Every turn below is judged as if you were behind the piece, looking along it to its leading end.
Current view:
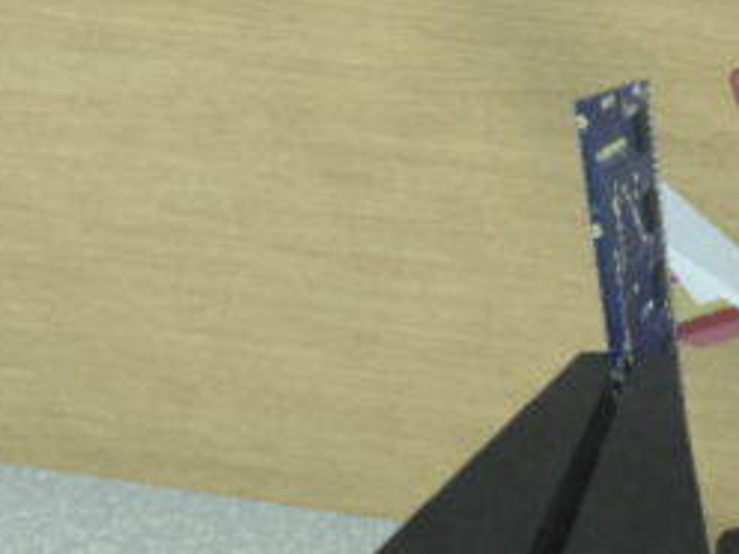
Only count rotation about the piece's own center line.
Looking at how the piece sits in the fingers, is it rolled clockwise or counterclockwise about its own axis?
counterclockwise
